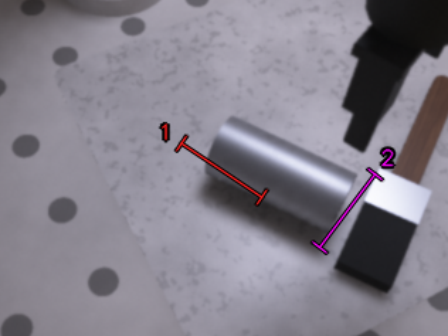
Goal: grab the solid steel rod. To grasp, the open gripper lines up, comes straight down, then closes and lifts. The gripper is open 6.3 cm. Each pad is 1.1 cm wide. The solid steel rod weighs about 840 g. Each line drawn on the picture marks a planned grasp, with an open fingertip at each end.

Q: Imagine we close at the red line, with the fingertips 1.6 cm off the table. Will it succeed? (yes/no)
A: no
